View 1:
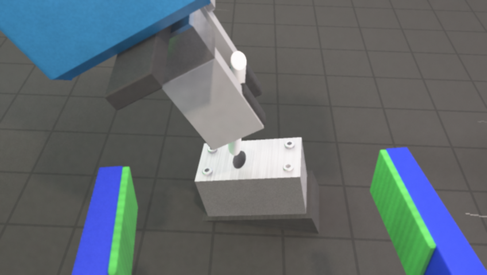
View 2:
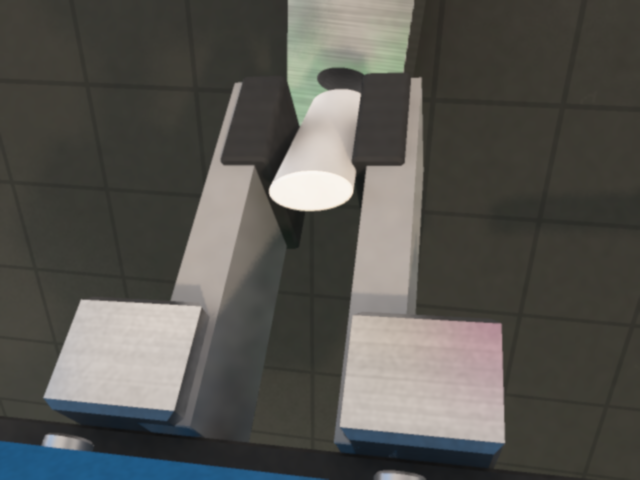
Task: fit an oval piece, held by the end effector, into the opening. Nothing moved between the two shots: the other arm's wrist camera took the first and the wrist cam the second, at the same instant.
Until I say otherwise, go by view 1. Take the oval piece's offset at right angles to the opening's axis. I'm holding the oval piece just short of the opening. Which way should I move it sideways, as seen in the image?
Right.

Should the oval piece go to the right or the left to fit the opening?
It should go to the right.

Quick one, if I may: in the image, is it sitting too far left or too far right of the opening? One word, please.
left

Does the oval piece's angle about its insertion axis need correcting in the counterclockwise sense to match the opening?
No.

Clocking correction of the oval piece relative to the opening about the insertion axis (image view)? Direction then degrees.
CW 9 deg

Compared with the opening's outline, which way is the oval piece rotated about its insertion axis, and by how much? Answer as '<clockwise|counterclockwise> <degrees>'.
counterclockwise 9

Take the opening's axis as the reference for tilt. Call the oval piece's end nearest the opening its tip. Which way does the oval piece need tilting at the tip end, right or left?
Right

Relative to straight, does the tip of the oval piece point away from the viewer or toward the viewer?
away
